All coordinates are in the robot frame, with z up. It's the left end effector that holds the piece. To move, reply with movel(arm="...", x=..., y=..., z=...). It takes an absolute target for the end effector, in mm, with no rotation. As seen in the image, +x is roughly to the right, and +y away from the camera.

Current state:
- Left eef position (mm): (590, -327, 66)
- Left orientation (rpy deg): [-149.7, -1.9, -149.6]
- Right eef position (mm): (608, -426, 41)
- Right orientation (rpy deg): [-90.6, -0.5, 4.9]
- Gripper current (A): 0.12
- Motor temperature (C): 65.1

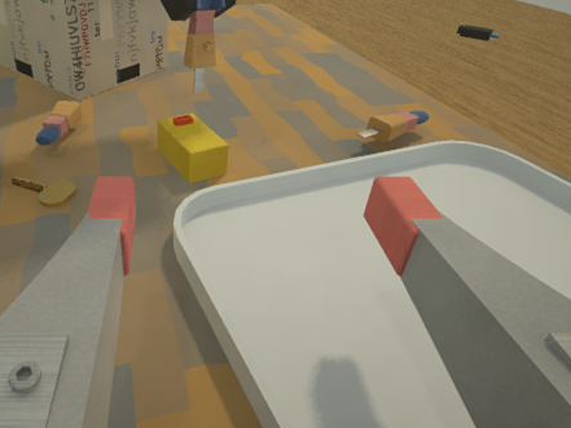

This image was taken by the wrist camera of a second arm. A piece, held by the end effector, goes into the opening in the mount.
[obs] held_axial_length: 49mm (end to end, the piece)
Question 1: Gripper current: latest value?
0.12 A
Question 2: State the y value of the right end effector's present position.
-426 mm
